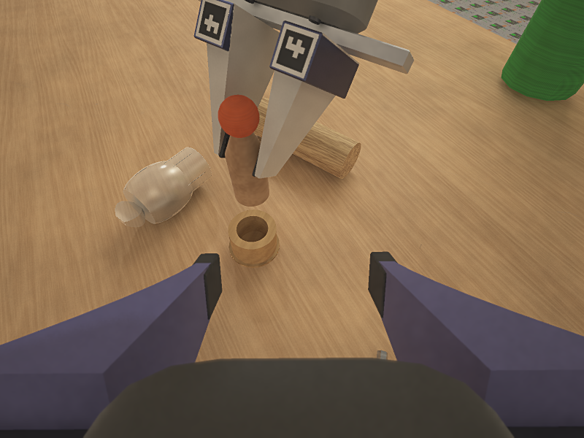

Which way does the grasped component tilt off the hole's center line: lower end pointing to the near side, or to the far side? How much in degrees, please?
Far side, 1°

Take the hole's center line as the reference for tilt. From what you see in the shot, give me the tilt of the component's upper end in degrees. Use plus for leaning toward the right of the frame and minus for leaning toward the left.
-2°

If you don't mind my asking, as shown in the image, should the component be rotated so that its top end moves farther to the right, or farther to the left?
Its top end should move 2° farther to the right.

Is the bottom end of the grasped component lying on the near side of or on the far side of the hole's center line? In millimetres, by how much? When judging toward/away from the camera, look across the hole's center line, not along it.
Far side, 6.3 mm

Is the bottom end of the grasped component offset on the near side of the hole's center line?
No

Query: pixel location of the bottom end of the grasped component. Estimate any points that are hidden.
(252, 193)

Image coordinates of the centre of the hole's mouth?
(252, 228)

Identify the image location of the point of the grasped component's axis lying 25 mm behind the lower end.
(247, 163)

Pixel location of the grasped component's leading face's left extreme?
(235, 195)

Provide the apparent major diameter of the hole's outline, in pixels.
32 px

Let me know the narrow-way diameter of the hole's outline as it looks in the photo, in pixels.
26 px

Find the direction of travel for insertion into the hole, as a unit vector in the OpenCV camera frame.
[-0.03, 0.59, 0.81]

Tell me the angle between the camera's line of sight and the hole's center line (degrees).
35°

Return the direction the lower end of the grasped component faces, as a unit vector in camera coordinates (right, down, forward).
[0.00, 0.57, 0.82]

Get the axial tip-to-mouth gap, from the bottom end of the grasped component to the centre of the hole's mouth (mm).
27.6 mm

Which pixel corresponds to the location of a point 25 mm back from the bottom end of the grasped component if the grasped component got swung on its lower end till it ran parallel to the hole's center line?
(248, 162)

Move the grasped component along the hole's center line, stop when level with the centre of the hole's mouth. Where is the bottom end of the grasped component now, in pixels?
(255, 220)
